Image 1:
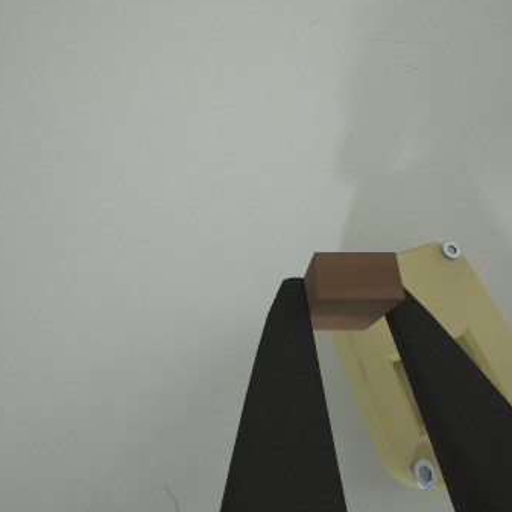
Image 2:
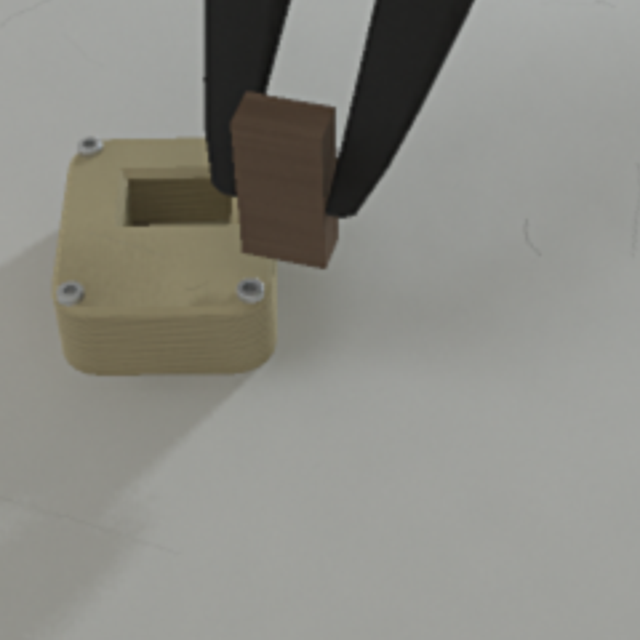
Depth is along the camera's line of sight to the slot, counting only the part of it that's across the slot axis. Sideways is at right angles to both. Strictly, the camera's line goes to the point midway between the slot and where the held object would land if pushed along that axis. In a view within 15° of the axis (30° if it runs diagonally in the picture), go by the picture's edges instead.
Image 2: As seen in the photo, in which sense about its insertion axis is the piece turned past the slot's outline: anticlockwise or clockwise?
clockwise
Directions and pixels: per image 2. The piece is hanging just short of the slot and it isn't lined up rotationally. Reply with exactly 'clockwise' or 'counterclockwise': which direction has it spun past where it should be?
clockwise
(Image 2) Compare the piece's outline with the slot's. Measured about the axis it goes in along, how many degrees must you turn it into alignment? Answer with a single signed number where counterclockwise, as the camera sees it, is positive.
+17 degrees
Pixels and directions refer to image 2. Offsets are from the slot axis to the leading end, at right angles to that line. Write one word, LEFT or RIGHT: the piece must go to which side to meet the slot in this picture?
LEFT
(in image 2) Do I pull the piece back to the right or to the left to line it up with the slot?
left
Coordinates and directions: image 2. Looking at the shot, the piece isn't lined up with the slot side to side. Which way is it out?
Right
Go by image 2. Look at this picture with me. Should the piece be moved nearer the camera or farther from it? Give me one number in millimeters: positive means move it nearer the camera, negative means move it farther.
-29.2 mm
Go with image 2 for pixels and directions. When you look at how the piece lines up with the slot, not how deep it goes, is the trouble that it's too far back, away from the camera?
No
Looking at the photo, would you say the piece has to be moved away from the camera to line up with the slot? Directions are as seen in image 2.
Yes
